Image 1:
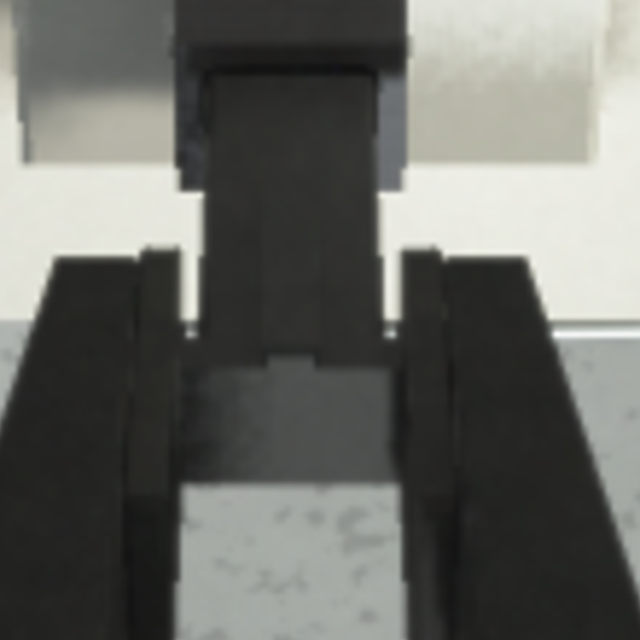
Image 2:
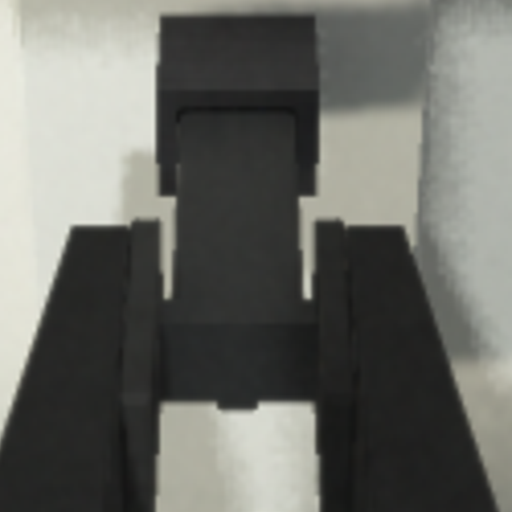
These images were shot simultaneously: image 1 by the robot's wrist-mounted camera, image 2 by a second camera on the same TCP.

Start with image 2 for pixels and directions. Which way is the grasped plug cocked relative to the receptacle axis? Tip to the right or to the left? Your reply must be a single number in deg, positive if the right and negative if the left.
0
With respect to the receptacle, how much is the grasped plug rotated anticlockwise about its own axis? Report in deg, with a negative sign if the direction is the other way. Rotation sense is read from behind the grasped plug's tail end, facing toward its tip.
0
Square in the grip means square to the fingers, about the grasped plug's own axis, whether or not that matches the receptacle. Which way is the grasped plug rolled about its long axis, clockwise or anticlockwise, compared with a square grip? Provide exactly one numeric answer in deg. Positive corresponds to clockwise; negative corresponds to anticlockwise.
0
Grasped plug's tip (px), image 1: [290, 120]
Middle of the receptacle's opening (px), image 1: [290, 119]
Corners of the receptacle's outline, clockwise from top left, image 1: [201, 64], [380, 64], [378, 172], [203, 172]
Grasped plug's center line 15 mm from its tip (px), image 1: [290, 328]
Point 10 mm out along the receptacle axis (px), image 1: [290, 252]
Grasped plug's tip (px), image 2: [237, 145]
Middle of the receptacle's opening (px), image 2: [237, 144]
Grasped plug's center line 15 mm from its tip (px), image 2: [237, 292]
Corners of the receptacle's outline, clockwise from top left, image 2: [175, 106], [300, 106], [298, 181], [176, 181]
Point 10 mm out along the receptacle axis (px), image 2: [237, 238]
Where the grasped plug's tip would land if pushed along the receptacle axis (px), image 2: [237, 144]
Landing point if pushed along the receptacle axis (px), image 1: [290, 119]
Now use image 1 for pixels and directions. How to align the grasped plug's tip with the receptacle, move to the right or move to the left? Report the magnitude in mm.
0 mm
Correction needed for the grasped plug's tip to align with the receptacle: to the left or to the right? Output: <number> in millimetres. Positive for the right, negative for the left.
0
